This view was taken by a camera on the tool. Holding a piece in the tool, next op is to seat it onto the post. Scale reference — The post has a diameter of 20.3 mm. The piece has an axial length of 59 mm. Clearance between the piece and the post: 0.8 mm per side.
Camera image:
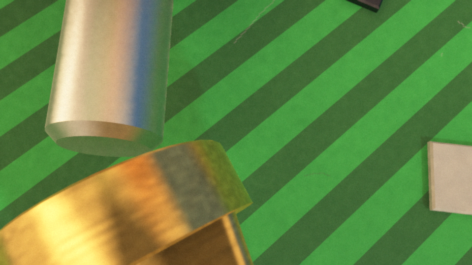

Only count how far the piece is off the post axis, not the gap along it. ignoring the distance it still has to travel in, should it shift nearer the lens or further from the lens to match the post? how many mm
further from the lens, 19.3 mm
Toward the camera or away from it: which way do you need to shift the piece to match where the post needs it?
Away
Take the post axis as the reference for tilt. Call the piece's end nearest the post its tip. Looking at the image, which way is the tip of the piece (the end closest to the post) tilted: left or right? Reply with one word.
left
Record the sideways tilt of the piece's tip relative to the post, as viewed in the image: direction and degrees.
Left, 28°
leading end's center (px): (119, 197)
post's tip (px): (105, 147)
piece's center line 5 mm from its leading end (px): (135, 233)
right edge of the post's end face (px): (150, 151)
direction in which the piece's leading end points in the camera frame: [-0.47, -0.85, 0.22]
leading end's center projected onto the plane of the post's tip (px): (127, 119)
